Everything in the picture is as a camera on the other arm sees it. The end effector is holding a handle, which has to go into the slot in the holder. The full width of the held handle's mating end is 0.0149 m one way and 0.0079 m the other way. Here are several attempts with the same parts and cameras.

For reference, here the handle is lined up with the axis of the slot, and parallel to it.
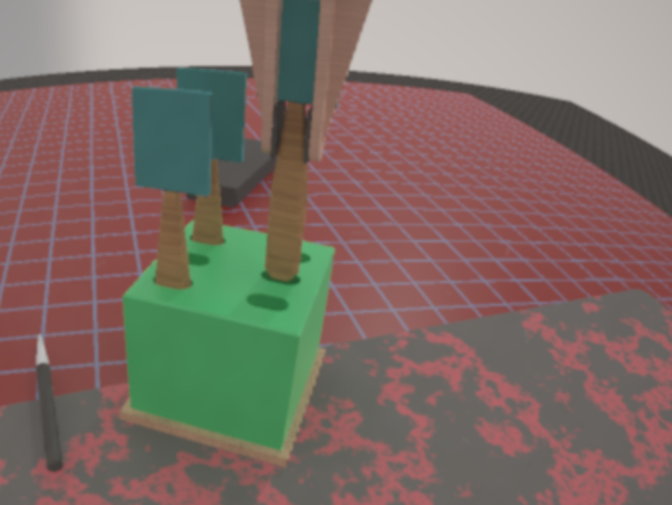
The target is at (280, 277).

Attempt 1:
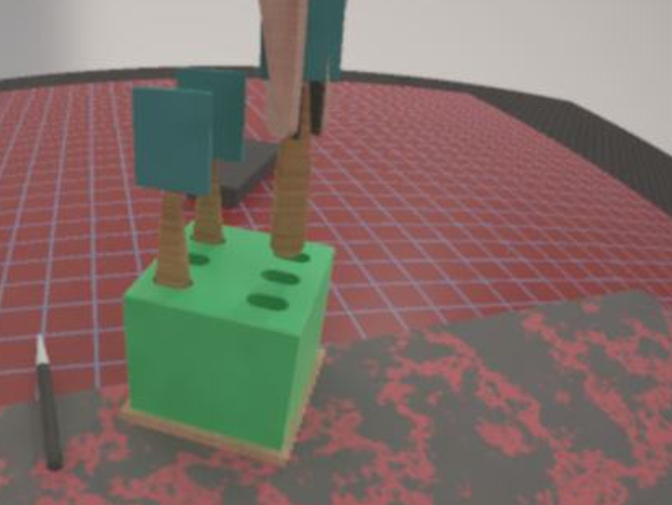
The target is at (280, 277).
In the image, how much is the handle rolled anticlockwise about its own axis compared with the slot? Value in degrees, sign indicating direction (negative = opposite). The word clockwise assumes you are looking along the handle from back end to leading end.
28

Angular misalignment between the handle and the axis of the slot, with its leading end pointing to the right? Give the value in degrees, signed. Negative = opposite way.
1

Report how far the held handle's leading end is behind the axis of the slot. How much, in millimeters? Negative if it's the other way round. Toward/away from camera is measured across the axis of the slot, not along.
5

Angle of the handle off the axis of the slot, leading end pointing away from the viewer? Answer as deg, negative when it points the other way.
3

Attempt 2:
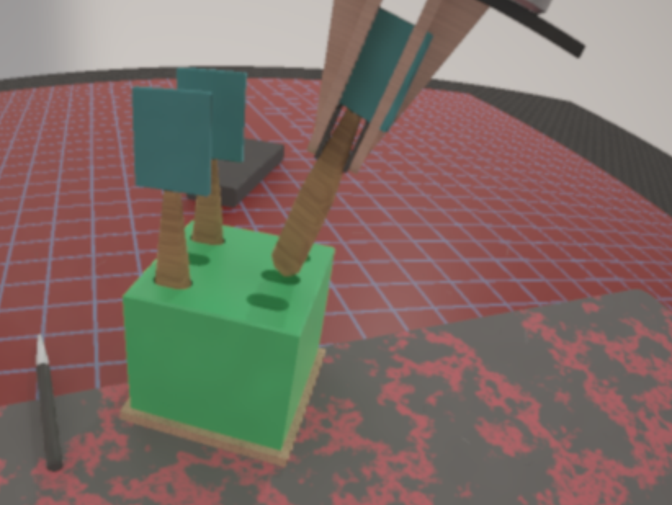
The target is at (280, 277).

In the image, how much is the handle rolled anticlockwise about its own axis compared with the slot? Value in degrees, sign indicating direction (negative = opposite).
-28

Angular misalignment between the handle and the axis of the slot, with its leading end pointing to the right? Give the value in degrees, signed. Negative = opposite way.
-16

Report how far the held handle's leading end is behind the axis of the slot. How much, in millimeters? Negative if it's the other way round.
2

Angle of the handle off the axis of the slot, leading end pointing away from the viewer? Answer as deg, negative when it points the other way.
4

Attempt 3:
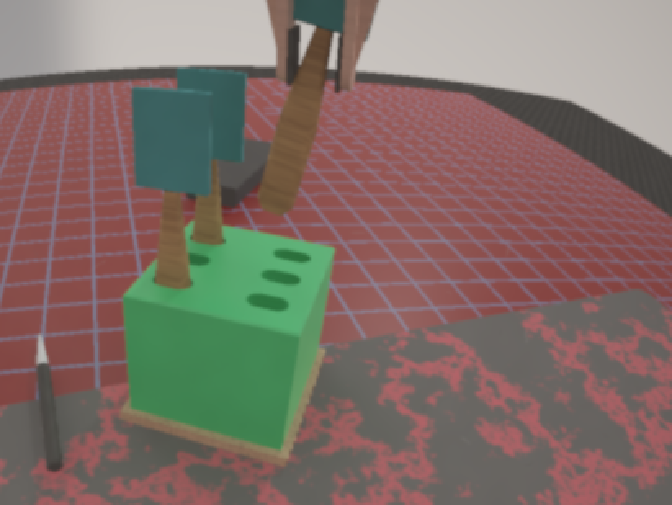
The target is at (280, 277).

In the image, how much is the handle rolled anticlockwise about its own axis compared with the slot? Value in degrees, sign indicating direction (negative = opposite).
0

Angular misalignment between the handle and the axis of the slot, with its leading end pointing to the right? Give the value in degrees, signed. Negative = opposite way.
-10

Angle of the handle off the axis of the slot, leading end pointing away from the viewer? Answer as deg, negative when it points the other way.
3

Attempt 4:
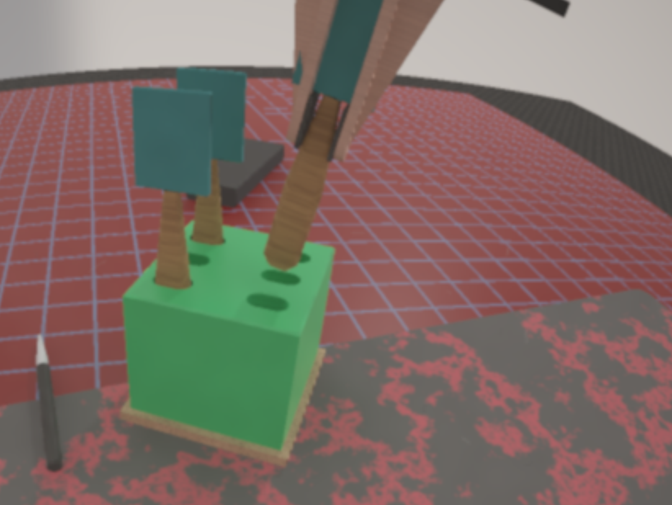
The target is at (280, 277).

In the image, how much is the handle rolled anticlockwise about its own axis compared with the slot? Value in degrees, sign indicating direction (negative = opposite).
1

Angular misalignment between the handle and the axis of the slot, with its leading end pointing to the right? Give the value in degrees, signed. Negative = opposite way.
-10

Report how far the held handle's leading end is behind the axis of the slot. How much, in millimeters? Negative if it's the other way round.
-4

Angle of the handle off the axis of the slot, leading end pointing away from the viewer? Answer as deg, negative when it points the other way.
6

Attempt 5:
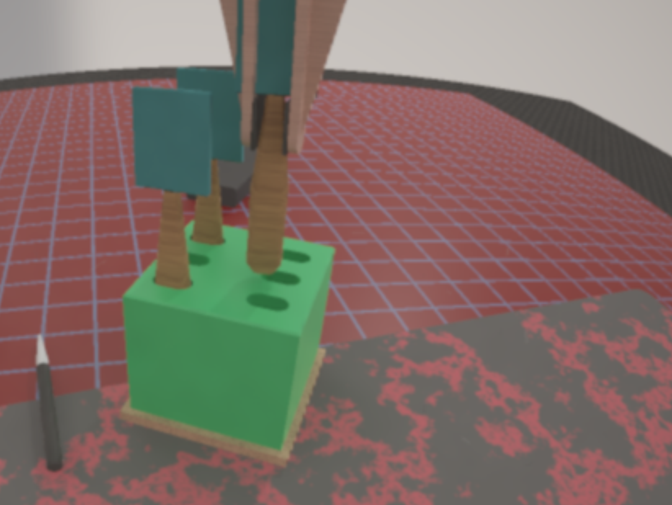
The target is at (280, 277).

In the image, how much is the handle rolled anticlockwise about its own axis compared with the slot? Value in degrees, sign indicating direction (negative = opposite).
15

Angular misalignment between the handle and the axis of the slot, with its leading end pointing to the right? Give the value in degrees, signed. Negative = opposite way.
0

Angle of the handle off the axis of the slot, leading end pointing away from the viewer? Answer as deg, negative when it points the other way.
0

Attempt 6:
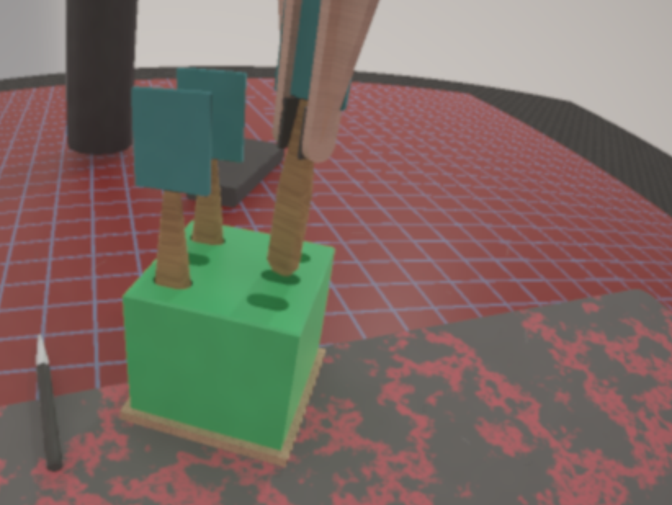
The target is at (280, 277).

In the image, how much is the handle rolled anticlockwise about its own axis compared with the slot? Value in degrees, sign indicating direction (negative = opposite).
-19

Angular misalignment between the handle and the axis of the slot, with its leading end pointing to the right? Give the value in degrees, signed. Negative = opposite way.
-3

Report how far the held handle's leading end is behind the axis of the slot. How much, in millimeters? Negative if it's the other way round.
4

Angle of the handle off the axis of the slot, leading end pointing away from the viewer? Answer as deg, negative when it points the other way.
1
